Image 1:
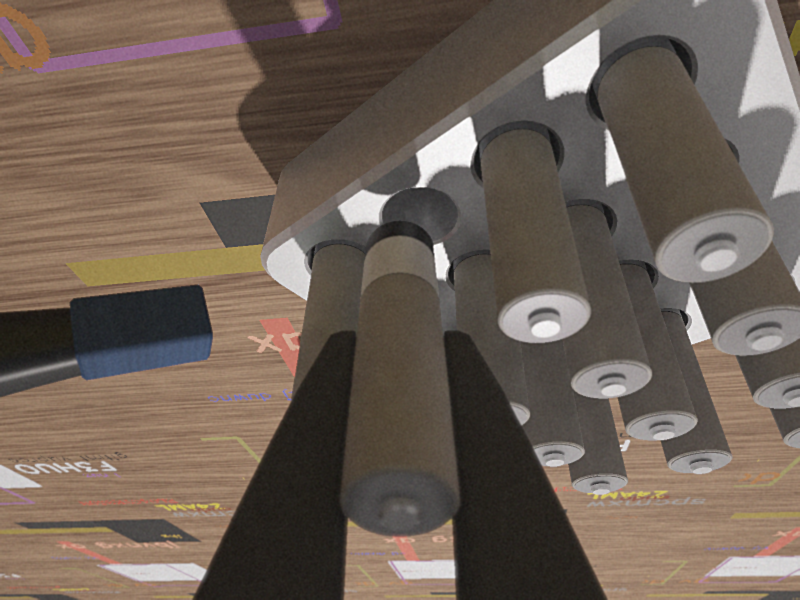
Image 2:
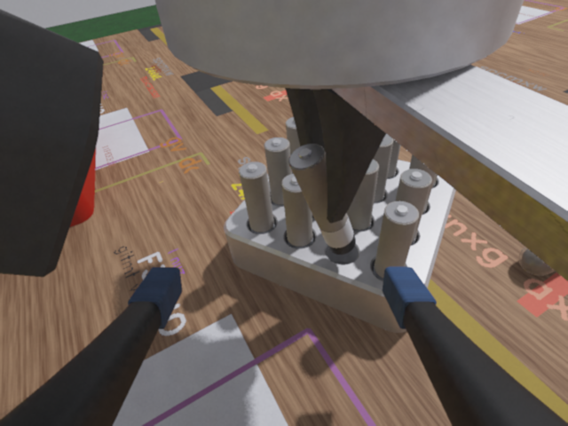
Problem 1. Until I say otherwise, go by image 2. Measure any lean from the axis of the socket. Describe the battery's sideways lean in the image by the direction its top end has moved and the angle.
Left, 14.8°
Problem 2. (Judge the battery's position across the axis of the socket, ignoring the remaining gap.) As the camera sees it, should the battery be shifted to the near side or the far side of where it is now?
the far side
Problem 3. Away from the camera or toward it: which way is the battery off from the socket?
toward
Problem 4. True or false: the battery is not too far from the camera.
True
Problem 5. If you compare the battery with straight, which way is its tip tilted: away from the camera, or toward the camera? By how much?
Away from the camera, 7.4 degrees
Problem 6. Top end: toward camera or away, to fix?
away
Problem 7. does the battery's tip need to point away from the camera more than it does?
no
